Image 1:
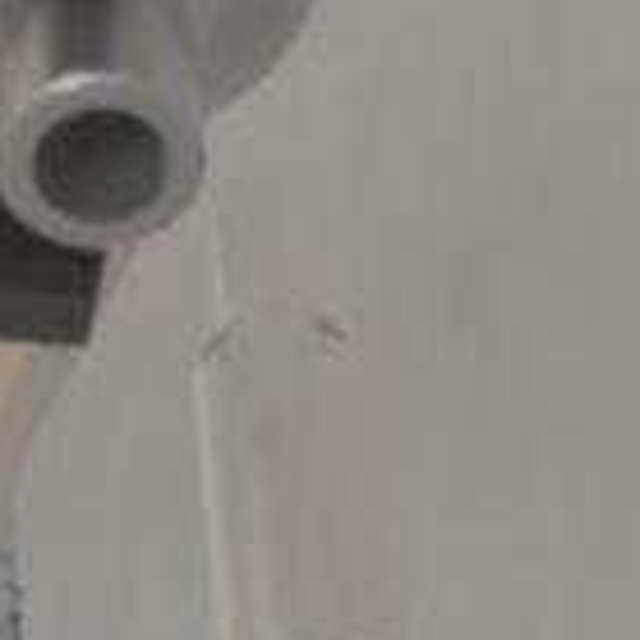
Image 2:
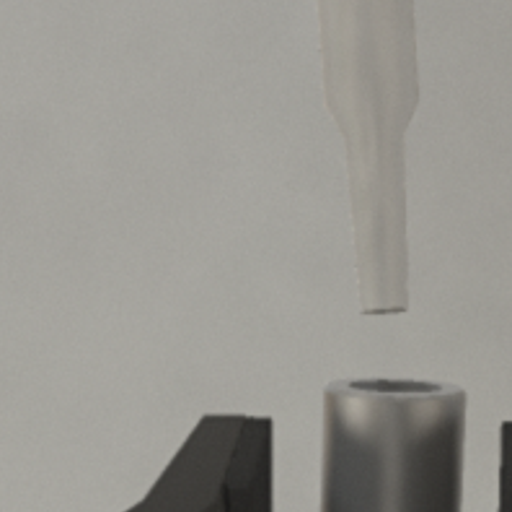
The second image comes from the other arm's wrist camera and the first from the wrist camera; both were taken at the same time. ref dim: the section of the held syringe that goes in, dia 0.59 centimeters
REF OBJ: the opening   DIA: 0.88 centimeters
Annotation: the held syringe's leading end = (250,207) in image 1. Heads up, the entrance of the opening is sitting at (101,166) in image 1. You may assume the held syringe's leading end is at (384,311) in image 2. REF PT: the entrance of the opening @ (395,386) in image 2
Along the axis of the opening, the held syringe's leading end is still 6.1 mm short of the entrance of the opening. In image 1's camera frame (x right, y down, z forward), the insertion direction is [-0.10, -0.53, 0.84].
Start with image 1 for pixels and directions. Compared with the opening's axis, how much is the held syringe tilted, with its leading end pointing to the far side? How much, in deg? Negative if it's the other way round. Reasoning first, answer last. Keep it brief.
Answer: Leading end at (250,207)
30 mm back along its center line: (293,486)
If it were straight, that would be at (296,531)
The difference has a component of 42.3 px to the near side
At about 14.72 px/mm, that's 42.3 / 14.72 = 2.9 mm
Its rear end leans asin(2.9 / 30) = 6° that way, so its leading end points to the far side
=> 6
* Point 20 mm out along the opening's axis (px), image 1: (112,358)
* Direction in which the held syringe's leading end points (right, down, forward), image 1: [-0.10, -0.44, 0.89]
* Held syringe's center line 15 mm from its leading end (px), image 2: (374,154)
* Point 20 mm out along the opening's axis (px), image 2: (402,168)
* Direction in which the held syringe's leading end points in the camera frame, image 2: [0.05, 0.98, 0.18]
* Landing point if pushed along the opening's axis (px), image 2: (382,373)
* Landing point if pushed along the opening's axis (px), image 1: (243,153)

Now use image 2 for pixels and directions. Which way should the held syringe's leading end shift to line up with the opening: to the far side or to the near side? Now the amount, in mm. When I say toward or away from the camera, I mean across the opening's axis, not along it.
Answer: Near side, 8.9 mm
